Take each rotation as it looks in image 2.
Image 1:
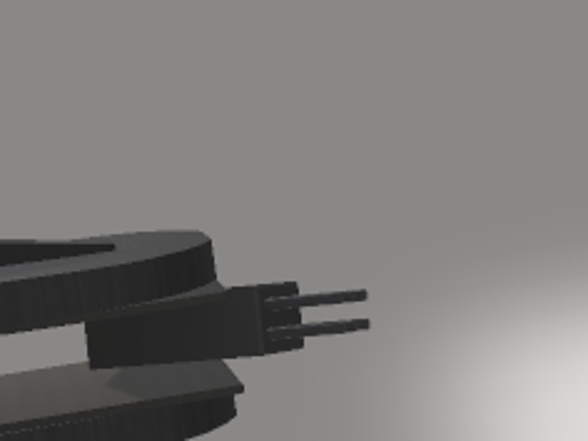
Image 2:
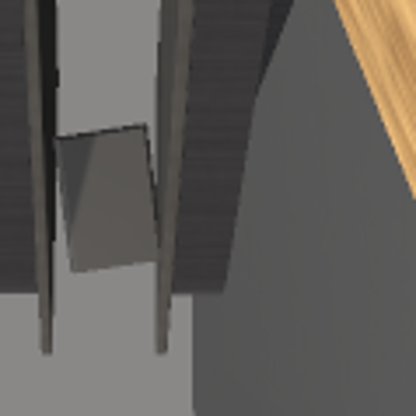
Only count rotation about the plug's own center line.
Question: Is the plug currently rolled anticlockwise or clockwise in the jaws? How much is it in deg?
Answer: Anticlockwise, 8°

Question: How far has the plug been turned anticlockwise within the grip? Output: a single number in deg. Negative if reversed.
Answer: 8

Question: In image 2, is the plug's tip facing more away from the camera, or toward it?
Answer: Away

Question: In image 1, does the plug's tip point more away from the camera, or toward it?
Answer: Toward
